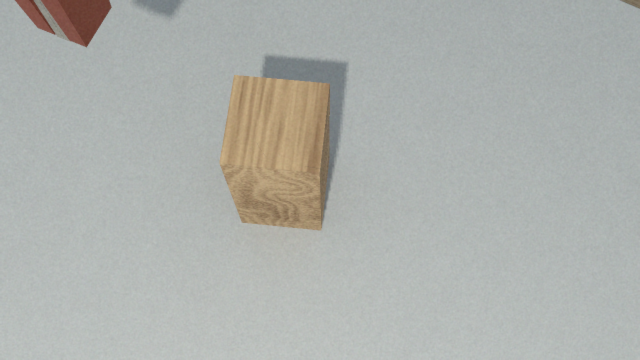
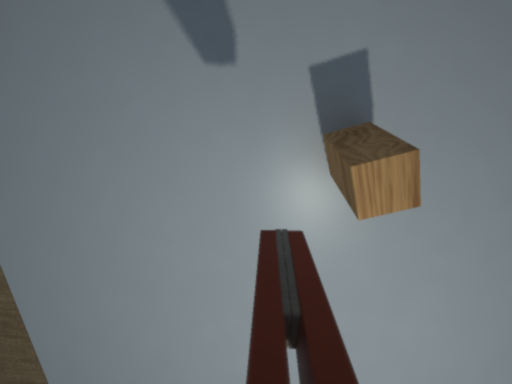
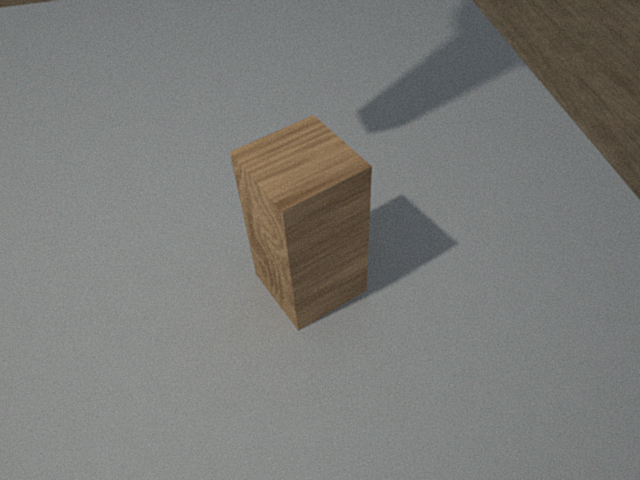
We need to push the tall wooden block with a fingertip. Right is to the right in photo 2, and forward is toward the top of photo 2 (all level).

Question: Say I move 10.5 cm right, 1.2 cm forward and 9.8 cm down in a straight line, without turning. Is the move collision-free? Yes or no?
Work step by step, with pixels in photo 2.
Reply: Path of the gripper's tip: (280, 243) to (417, 147)
Height above the table: 10.8 cm to 1.0 cm
After 5.8 cm, a finger hits the tall wooden block at (353, 189).
Answer: No
